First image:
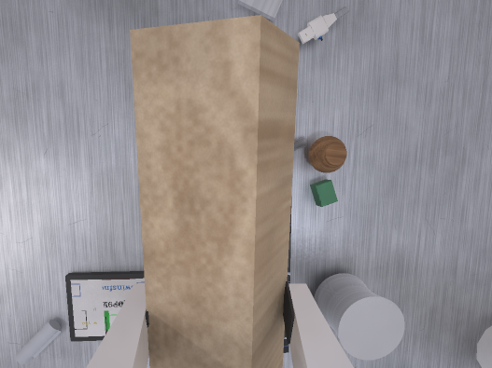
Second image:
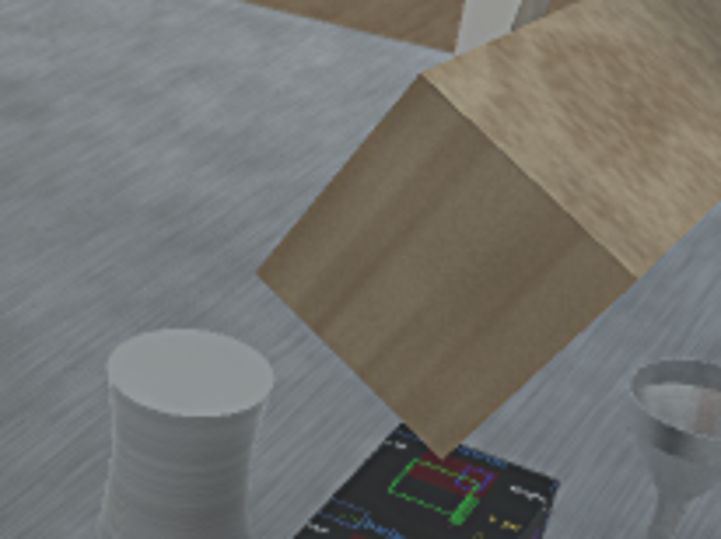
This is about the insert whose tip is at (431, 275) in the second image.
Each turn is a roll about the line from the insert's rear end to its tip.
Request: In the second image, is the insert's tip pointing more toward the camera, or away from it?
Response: toward

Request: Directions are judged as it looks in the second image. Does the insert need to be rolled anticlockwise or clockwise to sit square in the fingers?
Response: anticlockwise

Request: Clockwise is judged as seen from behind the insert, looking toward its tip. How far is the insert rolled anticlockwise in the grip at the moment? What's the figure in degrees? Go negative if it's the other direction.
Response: 25

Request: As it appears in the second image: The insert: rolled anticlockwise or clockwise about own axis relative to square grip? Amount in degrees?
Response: clockwise, 25°
